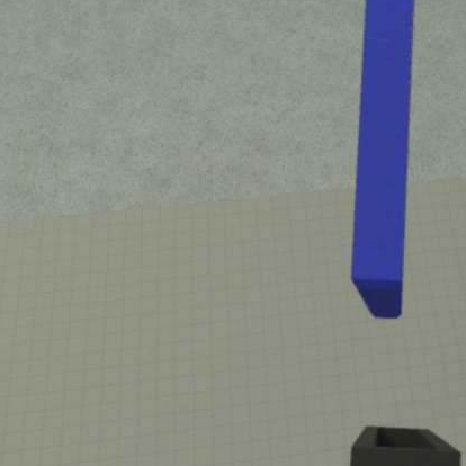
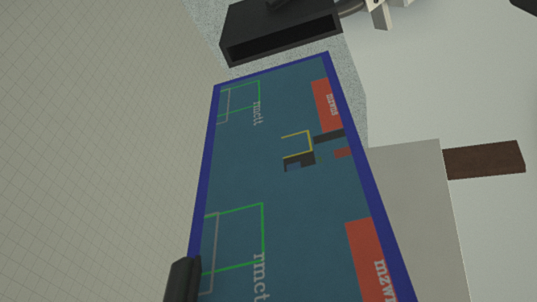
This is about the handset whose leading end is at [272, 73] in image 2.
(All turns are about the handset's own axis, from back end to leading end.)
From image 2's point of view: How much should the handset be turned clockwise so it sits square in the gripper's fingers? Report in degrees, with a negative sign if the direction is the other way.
19
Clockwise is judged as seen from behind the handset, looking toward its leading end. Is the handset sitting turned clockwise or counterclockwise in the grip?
Counterclockwise
